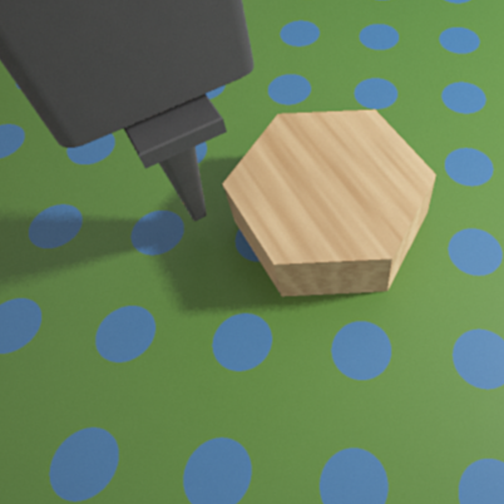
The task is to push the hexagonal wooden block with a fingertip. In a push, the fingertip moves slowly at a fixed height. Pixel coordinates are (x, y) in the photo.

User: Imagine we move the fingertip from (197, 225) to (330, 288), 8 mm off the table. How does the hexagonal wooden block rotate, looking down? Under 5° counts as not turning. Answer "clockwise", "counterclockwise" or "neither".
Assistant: counterclockwise
